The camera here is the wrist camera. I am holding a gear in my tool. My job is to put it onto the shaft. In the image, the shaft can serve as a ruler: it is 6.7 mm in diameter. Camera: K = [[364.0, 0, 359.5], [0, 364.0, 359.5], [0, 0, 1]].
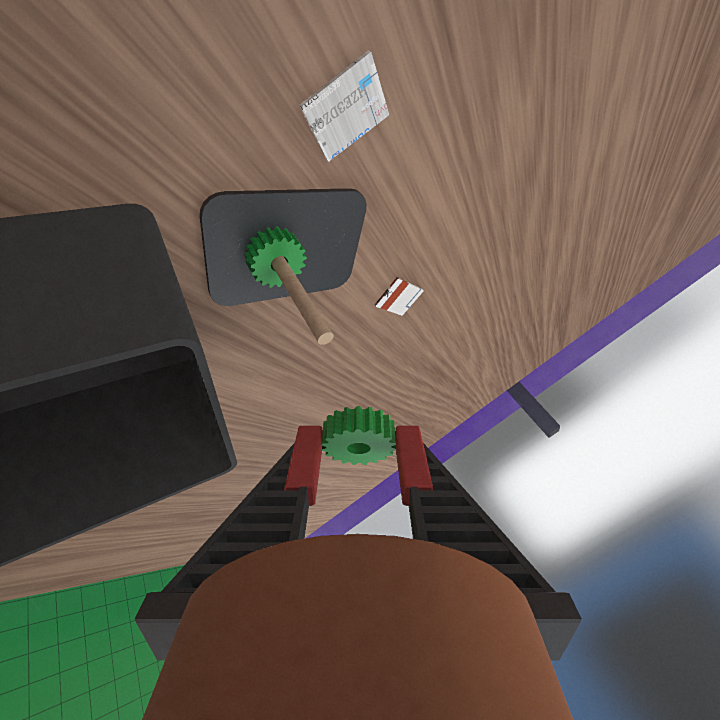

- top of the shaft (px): [325, 338]
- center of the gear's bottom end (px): [358, 426]
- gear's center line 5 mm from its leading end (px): [358, 437]
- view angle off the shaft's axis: 53.8°
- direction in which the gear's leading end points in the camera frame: [0.00, -0.75, 0.66]
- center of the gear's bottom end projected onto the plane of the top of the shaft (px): [321, 361]
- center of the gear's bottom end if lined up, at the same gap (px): [367, 405]
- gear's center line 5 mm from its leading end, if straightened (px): [365, 437]
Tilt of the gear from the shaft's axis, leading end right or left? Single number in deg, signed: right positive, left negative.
25.7
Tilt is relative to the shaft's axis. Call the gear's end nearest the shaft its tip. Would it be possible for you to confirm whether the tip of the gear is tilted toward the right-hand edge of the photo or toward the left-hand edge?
It is tilted toward the right-hand edge.
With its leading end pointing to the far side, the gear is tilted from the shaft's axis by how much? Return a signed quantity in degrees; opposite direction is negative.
13.7
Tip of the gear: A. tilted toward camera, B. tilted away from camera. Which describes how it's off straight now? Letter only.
B
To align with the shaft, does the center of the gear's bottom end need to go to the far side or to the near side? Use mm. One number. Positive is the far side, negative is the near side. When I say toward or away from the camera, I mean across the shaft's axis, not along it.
-12.4
